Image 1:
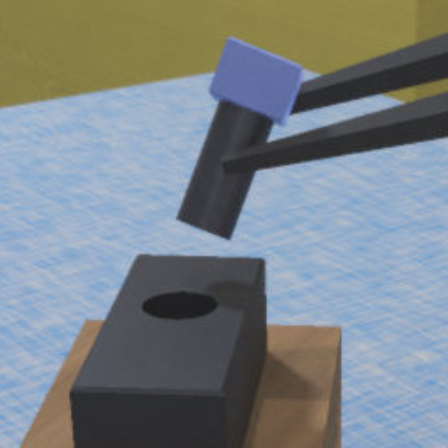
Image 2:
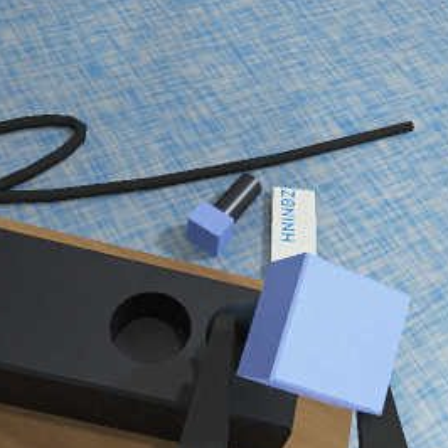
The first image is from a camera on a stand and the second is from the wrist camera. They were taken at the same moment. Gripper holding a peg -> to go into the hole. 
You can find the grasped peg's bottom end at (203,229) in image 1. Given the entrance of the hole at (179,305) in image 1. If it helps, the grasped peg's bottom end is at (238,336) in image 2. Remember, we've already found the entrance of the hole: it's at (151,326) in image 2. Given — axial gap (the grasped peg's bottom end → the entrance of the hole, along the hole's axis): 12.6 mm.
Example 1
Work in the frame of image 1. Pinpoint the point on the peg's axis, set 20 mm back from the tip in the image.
(230,155)

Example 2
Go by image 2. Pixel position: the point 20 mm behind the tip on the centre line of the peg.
(275,336)

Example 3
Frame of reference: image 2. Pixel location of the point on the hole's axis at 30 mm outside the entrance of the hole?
(149,257)

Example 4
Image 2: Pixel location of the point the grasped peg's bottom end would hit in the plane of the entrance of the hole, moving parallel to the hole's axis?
(232,359)

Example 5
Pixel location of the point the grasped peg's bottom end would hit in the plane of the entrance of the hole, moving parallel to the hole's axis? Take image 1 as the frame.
(205,277)

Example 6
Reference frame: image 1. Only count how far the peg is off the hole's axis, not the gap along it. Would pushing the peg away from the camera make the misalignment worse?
Yes

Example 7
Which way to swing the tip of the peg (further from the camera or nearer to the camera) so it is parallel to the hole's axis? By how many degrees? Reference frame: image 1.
18° further

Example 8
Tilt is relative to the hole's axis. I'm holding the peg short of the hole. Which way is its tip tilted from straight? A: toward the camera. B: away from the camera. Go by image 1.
A
